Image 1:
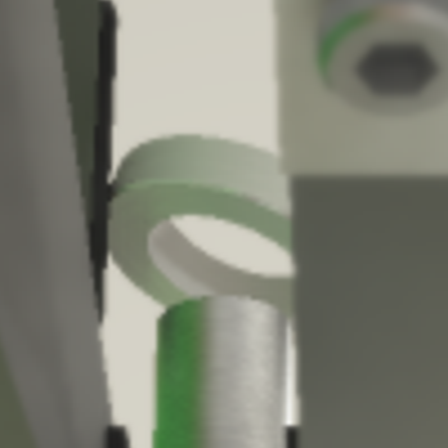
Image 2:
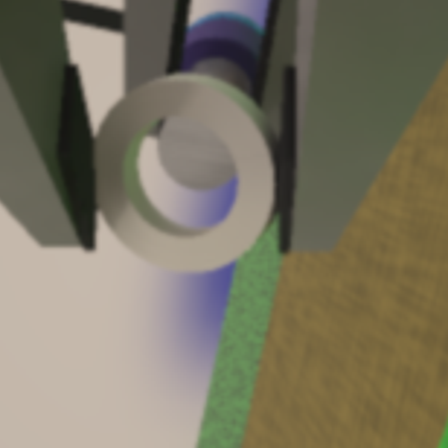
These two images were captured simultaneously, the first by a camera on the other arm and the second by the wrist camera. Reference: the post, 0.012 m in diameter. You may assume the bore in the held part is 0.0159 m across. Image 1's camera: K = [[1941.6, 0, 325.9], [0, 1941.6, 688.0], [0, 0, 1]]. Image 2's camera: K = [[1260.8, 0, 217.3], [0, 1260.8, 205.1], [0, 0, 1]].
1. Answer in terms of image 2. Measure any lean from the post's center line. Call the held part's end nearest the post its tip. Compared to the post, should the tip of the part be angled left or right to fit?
Left.
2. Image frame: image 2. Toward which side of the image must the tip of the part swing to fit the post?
Left
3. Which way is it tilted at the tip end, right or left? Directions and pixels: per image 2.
right
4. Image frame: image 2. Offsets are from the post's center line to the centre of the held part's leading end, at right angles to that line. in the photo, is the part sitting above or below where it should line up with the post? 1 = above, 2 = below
2
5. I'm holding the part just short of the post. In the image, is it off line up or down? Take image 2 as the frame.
down
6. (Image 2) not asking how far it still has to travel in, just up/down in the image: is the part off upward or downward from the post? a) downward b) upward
a
